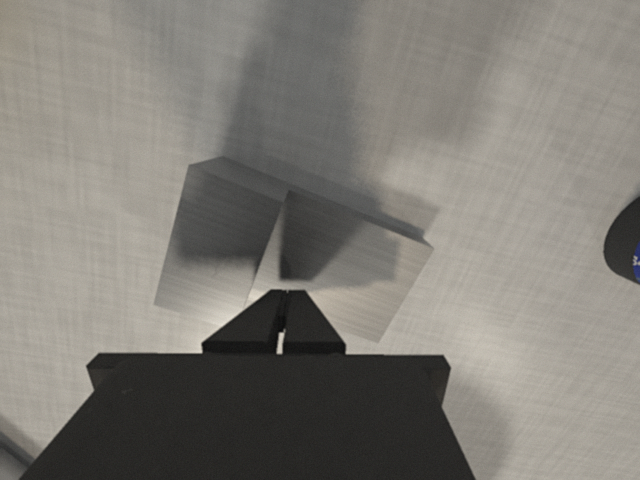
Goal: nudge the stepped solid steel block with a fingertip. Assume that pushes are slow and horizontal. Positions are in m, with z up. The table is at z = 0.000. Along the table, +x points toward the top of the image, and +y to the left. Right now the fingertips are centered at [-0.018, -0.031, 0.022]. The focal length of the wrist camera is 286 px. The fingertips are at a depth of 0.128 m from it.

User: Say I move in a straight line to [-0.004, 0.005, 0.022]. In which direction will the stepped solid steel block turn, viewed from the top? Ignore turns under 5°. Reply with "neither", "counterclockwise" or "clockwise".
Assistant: clockwise

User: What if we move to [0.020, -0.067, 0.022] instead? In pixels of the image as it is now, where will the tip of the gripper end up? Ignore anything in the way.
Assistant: [373, 216]
